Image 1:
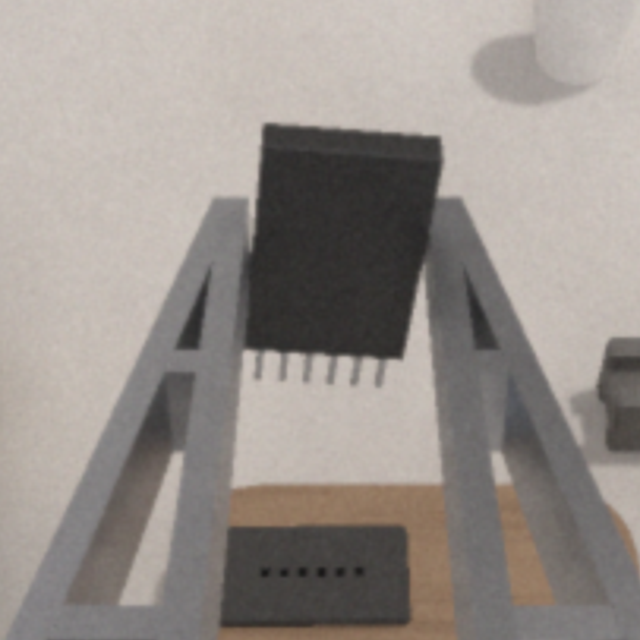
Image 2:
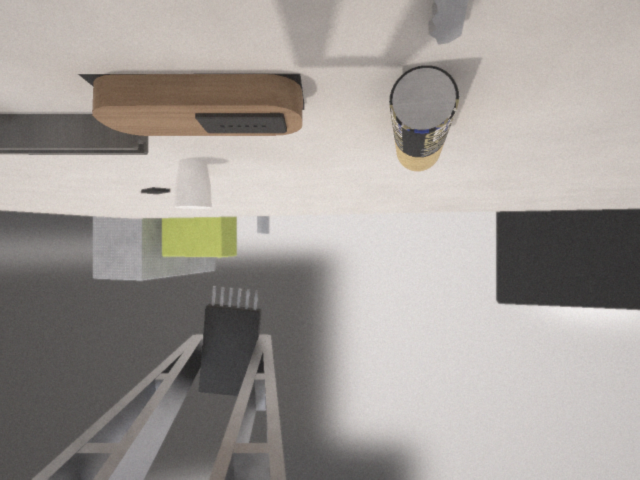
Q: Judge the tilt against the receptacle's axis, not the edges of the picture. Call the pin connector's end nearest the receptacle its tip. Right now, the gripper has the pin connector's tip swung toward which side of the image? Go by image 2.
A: Right
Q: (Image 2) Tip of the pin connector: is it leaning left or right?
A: Right.
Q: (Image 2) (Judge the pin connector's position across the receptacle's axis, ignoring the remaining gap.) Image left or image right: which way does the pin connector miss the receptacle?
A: Image left
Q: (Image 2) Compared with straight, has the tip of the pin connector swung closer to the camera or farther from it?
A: closer
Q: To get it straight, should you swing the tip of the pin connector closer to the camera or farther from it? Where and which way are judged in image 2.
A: farther
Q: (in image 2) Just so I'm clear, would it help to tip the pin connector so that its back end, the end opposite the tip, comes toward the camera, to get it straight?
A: Yes
